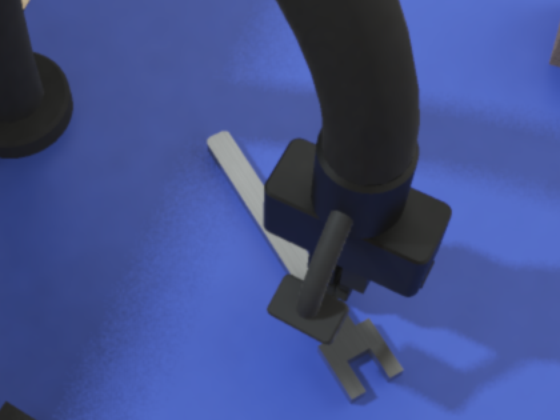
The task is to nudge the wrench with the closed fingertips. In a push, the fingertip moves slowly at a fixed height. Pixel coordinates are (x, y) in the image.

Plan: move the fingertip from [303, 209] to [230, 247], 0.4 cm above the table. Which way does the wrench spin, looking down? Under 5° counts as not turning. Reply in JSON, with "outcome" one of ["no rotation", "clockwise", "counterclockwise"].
{"outcome": "counterclockwise"}

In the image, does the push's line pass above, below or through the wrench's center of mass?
Above it

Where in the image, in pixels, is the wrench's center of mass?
[299, 266]

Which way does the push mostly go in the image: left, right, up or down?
left
